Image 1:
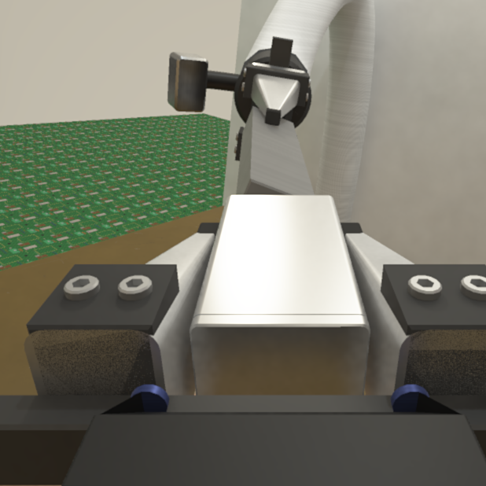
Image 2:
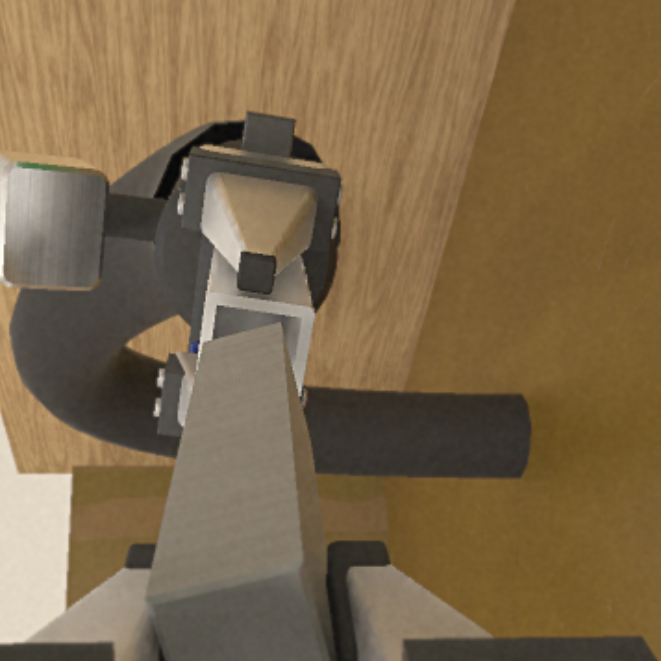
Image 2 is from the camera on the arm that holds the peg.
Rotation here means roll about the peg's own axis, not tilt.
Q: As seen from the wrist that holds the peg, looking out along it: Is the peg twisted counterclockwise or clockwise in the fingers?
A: counterclockwise

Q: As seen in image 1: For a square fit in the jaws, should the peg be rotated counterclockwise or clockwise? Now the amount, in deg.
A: counterclockwise, 14°

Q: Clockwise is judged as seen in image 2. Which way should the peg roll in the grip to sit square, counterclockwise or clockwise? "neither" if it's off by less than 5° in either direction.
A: clockwise

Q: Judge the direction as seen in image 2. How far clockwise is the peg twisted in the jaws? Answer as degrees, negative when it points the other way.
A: -14
